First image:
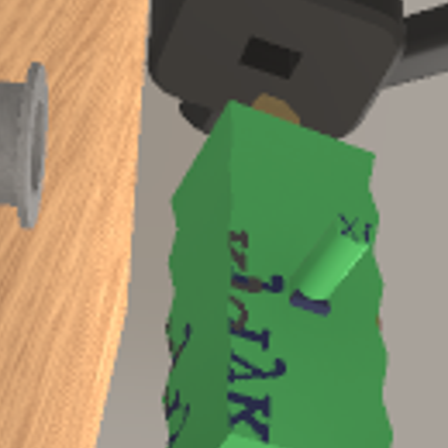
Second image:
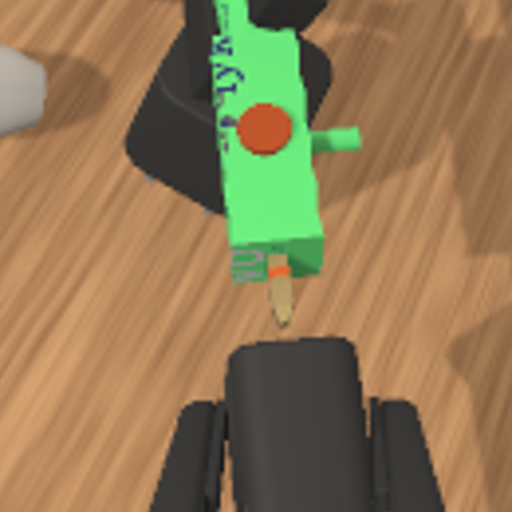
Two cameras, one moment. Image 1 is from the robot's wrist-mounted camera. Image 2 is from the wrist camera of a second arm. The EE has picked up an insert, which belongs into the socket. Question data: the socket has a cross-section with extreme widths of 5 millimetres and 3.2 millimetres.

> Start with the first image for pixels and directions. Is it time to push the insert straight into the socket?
Not yet. Turn the insert 4 deg counterclockwise, as seen from its rear end. Then slide it straight in.
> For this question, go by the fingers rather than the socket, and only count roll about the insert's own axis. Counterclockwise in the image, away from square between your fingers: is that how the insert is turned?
No
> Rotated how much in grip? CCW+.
-26°
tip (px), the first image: (270, 102)
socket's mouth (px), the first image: (270, 58)
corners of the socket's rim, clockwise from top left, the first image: (251, 35), (303, 53), (289, 79), (237, 62)
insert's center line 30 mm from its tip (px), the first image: (273, 375)
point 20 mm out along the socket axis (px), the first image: (269, 222)
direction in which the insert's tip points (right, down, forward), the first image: [-0.01, -0.85, 0.53]
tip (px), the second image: (284, 325)
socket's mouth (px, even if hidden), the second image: (289, 367)
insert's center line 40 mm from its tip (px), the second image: (253, 61)
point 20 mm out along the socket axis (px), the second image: (272, 225)
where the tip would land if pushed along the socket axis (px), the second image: (289, 367)
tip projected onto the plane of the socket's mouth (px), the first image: (270, 58)
